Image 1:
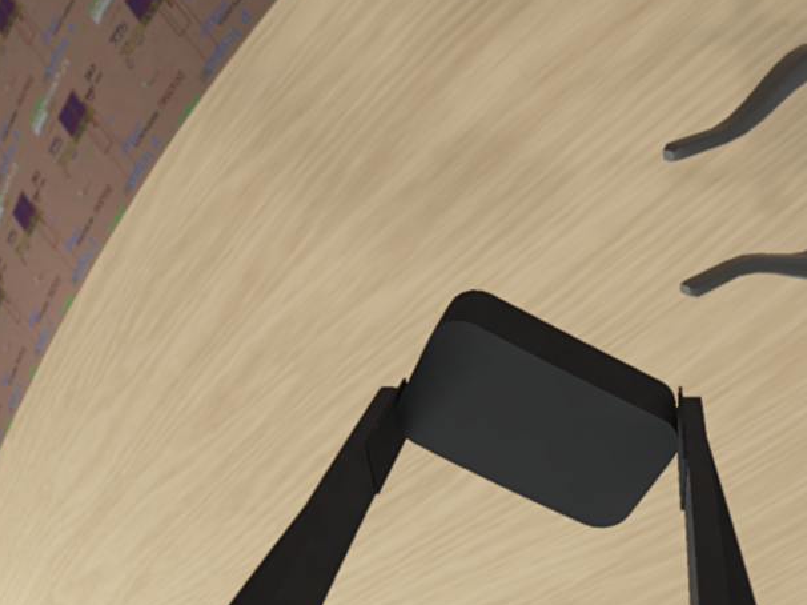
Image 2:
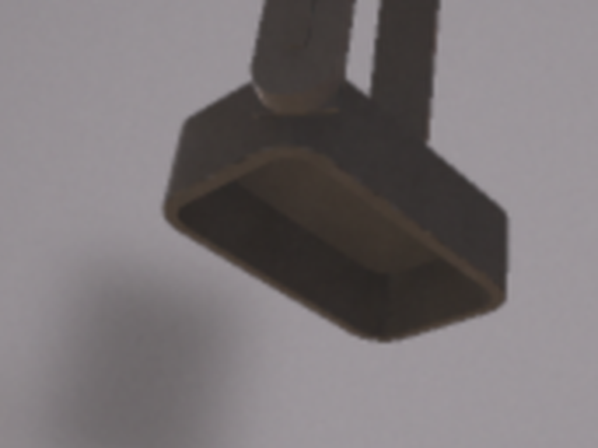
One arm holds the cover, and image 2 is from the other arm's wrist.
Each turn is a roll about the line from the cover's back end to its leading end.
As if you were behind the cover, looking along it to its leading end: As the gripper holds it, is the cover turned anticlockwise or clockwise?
Clockwise

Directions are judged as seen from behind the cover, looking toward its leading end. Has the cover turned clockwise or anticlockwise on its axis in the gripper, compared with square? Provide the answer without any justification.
Clockwise

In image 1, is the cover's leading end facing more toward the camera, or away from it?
Away

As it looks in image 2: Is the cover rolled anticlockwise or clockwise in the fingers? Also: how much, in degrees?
Anticlockwise, 29°

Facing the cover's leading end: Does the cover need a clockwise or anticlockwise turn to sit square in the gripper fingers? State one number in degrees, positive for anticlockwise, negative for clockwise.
-29
